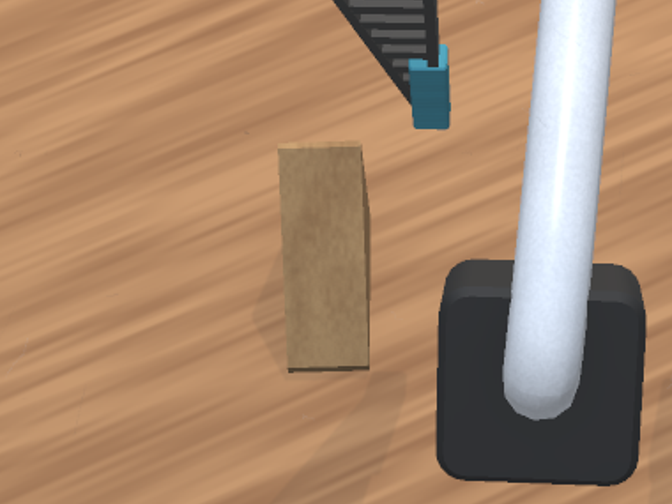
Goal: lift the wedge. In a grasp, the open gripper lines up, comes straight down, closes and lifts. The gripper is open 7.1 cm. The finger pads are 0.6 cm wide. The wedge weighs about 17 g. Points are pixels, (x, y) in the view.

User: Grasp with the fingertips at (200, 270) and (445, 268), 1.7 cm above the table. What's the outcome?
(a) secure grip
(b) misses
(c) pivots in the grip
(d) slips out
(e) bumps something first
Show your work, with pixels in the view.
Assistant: Way in: clear.
The fingers overlap it by 0.6 cm from their tips.
Width at the pads: 2.3 cm
Once gripped, the pads press on it head-on.
Weight: about 17 g
Center of mass: (326, 246), 1.0 cm horizontally from the middle of where it's gripped
The pads can hold that.
Answer: a
